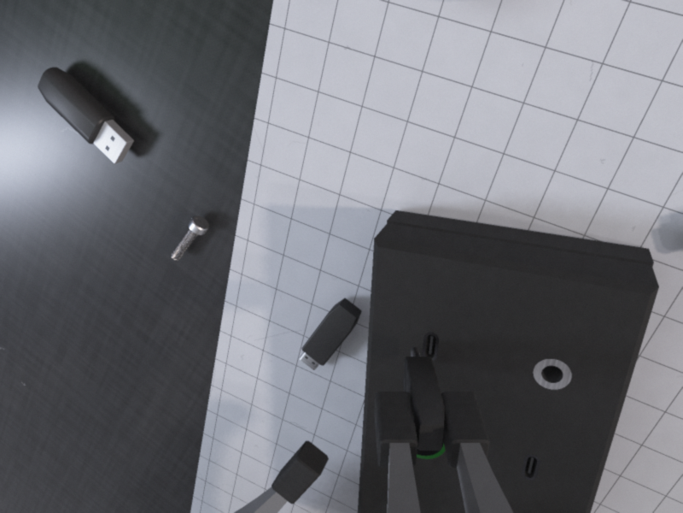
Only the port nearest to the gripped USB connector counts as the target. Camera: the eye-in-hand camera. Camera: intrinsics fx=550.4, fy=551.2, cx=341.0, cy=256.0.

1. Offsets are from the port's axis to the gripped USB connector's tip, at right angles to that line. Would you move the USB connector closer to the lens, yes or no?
Yes

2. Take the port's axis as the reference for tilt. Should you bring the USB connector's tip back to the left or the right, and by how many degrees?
The right, 20°

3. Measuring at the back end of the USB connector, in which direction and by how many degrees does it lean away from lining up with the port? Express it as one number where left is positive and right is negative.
-20°

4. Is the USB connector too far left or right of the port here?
left
